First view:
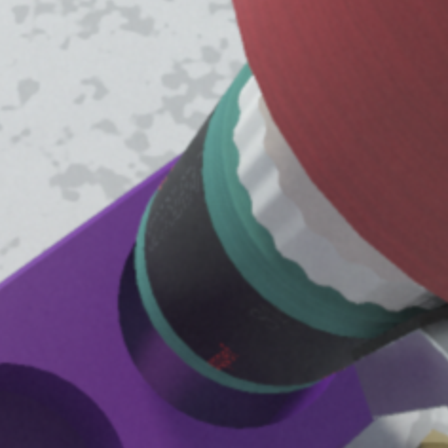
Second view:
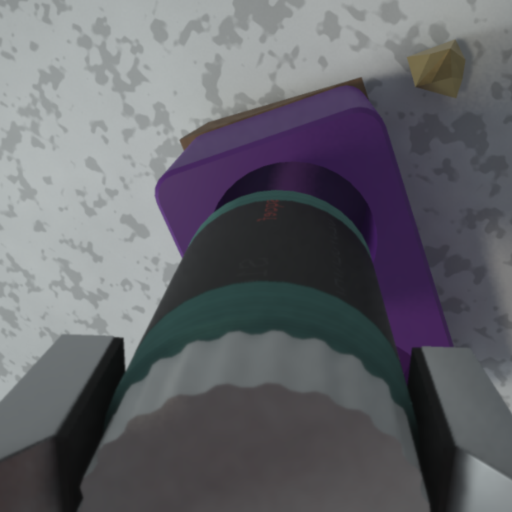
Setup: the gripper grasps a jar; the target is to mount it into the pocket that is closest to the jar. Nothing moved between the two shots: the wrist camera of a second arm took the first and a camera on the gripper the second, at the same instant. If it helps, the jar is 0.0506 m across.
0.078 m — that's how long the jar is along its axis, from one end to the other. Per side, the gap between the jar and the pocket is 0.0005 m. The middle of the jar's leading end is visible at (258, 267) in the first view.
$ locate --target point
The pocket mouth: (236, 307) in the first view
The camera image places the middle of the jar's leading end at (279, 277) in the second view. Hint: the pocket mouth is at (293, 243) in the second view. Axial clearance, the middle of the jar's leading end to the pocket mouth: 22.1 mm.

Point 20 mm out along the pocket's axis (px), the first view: (264, 284)
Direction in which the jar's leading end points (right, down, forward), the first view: [-0.26, 0.29, 0.92]
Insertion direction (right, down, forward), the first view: [-0.26, 0.29, 0.92]
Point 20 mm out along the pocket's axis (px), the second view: (291, 271)
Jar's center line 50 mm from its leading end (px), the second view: (267, 399)
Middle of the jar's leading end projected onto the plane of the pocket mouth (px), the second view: (282, 245)
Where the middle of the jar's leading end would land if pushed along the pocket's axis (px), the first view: (228, 294)
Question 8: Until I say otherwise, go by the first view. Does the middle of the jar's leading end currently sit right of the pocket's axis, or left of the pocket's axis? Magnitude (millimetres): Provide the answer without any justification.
Left, 1.8 mm
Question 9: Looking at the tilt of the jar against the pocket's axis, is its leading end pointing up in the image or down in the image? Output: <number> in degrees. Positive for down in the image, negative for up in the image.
0.0
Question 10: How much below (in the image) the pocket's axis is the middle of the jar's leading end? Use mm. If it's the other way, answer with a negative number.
-2.8
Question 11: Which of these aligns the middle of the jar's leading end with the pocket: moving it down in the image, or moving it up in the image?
Down
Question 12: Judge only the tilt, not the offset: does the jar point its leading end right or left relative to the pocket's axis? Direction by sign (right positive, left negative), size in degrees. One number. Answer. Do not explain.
0.0
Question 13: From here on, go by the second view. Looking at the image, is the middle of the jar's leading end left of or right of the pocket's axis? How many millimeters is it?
Left, 3.2 mm
